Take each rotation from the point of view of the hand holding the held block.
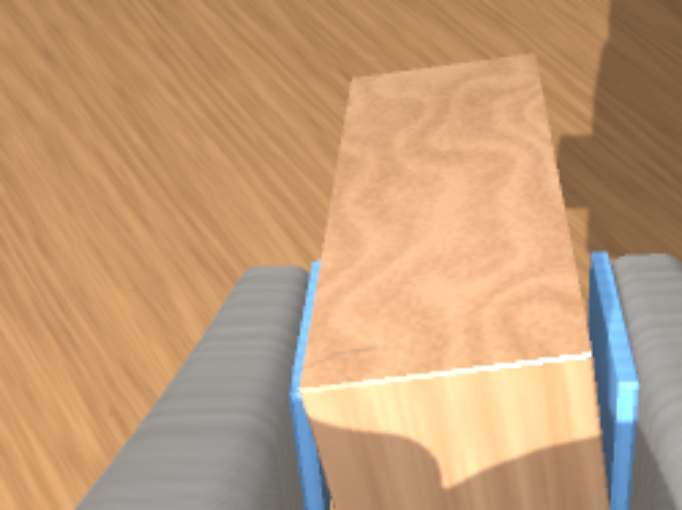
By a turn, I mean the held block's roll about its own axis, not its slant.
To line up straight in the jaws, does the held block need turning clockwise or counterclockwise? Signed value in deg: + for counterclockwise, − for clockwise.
-7

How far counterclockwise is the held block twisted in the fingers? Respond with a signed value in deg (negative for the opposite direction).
7
